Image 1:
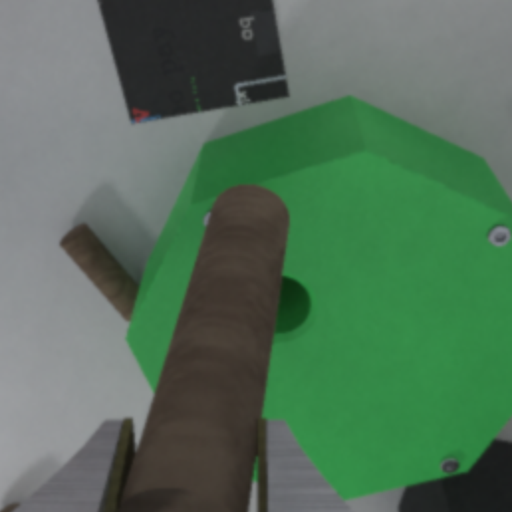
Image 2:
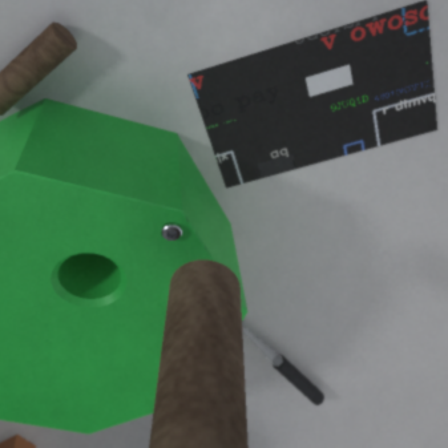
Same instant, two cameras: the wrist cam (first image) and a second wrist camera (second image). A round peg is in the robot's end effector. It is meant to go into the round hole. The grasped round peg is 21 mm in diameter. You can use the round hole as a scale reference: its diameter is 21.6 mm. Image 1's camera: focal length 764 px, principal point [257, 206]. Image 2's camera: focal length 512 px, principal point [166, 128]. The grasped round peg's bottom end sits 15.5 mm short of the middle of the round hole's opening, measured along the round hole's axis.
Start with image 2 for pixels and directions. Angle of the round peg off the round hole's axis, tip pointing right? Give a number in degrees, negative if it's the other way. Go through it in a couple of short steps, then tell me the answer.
Tip at [204, 287]
30 mm back along its center line: [201, 373]
If it were straight, that would be at [214, 380]
The difference has a component of 14.0 px left
At about 4.03 px/mm, that's 14.0 / 4.03 = 3.5 mm
Its back end leans asin(3.5 / 30) = 7° that way, so its tip points right
Answer: +7

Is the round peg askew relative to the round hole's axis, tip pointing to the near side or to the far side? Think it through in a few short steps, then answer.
If it were straight, the round peg would be seen about 47° from end-on
It's seen about 42° from end-on
Its back end leans 47 - 42 = 5° to the near side, so its tip points to the far side
Answer: far side

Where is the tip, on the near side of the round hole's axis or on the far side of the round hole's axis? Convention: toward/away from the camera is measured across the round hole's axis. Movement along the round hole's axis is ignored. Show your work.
Image 2: tip at [204, 287], round hole at [88, 281]
Image 1: tip at [250, 218], round hole at [276, 308]
Let g be the gap along the axis, d the offset away from image 2's camera, and s the offset to the right in image 2
s ≈ 36.7 mm
In image 2 it looks -2.0 mm out along the axis: 0.73 g + 0.68 d - 0.1 s = -2.0
In image 1 it looks -6.6 mm across the axis (right is positive): 0.98 d + 0.2 s = -6.6
Solving: g = 15.5 mm, d = -14.2 mm
Answer: near side

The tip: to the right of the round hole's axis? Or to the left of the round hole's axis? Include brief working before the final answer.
Tip at [204, 287], round hole at [88, 281]
Gap along the axis ≈ 15.5 mm
Pushed straight in, it lands at [200, 251]
Its miss has a component of 111.1 px right
Scale that way ≈ 3.02 px/mm
Offset = 111.1 / 3.02 = 36.8 mm
Answer: right

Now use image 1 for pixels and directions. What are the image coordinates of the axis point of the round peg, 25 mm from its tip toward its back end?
[237, 275]

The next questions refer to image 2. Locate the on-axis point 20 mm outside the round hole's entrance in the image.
[81, 330]

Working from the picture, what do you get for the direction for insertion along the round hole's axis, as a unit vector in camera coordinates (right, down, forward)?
[-0.02, -0.49, 0.87]

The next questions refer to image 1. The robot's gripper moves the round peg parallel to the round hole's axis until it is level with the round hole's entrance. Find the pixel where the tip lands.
[251, 193]

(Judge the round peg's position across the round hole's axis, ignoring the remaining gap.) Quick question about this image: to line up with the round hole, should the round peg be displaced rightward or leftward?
It should be displaced rightward.

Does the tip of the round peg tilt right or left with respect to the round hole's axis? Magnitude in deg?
6 deg right
